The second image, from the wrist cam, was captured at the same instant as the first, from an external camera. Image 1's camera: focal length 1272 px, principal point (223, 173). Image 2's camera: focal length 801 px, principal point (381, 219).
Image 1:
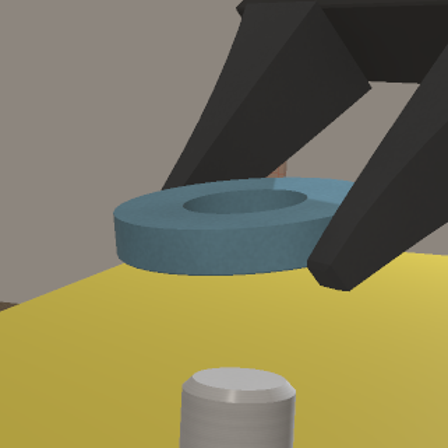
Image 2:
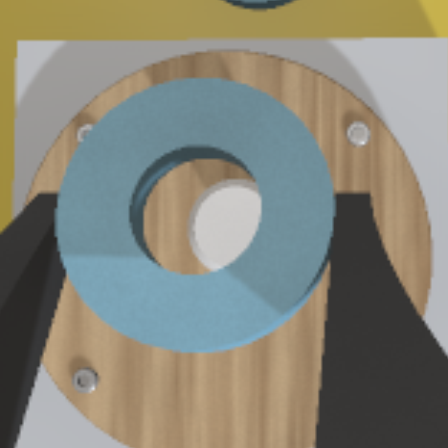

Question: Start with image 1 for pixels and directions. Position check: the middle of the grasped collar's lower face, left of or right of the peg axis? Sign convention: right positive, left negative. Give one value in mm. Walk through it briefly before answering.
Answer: Leading end at (248, 243), peg at (239, 378)
Gap along the axis ≈ 25.0 mm
Pushed straight on, it lands at (241, 379)
Its miss has a component of 2.0 px right
Scale that way ≈ 5.46 px/mm
Offset = 2.0 / 5.46 = 0.4 mm
Answer: +0.4

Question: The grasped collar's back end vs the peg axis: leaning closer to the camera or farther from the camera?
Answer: Closer

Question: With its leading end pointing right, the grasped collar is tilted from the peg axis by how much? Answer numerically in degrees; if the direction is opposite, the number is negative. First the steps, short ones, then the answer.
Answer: Leading end at (248, 243)
10 mm back along its center line: (244, 189)
If it were straight, that would be at (250, 188)
The difference has a component of 6.6 px left
At about 5.54 px/mm, that's 6.6 / 5.54 = 1.2 mm
Its back end leans asin(1.2 / 10) = 7° that way, so its leading end points right
Answer: +7
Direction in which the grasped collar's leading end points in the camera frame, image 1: [0.07, 0.98, 0.16]
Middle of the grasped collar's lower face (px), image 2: (205, 218)
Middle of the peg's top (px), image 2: (234, 227)
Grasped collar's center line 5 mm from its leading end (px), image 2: (199, 212)
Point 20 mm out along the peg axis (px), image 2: (215, 220)
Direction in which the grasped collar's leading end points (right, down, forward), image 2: [0.00, 0.21, 0.98]
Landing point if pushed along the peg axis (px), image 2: (231, 227)
